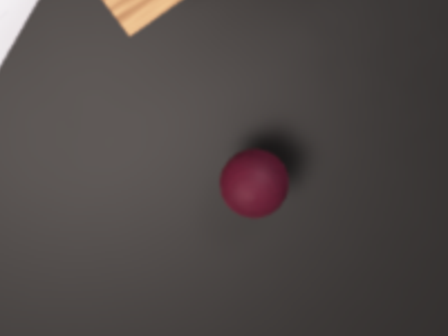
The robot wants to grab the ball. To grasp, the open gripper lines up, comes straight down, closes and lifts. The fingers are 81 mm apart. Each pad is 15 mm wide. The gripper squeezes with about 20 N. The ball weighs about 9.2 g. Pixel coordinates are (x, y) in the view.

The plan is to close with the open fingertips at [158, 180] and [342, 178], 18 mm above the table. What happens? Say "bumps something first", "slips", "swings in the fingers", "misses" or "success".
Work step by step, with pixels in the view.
Way in: clear.
The fingers overlap it by 13 mm from their tips.
Width at the pads: 29 mm
Once gripped, the pads press on it about 10° from head-on.
Weight: about 9.2 g
Center of mass: [254, 183], 3 mm horizontally from the middle of where it's gripped
The pads can hold that.
Answer: success
